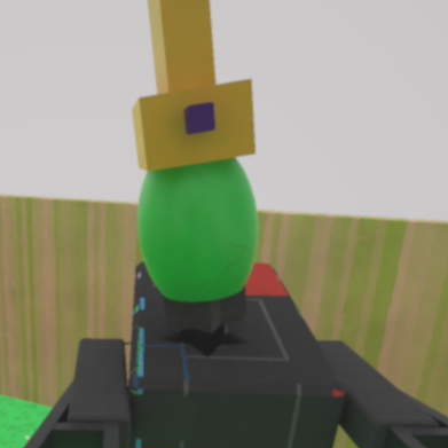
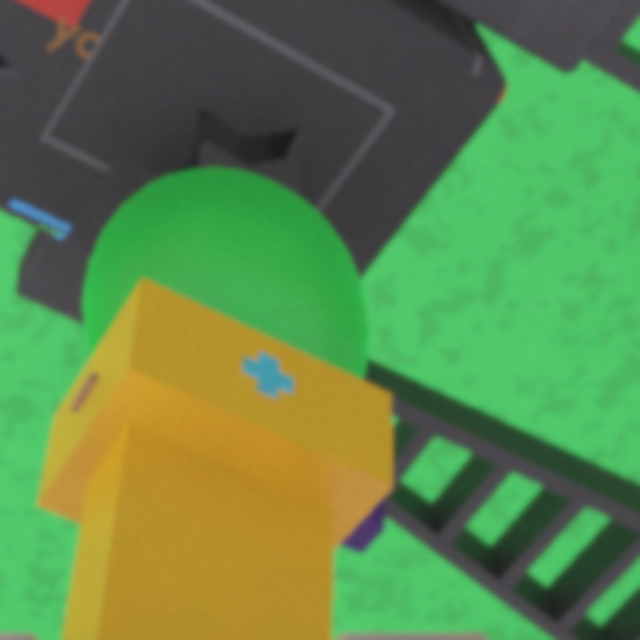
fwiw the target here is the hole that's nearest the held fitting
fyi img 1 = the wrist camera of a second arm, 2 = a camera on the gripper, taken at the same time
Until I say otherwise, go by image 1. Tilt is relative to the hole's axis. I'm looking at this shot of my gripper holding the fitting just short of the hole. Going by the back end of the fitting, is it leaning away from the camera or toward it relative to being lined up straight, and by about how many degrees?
Away from the camera, 7°
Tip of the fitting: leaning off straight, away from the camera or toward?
Toward
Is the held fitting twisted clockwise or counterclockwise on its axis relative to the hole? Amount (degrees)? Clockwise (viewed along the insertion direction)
counterclockwise, 5°
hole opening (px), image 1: (203, 334)
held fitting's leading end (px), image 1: (205, 322)
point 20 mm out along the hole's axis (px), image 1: (212, 237)
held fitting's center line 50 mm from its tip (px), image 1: (179, 43)
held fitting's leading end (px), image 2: (238, 199)
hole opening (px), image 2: (233, 184)
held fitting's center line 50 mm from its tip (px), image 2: (204, 571)
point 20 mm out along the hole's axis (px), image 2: (264, 297)
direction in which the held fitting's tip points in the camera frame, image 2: [0.08, -0.74, 0.67]
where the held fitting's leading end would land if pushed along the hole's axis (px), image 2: (234, 184)
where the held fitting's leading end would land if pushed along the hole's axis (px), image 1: (203, 335)
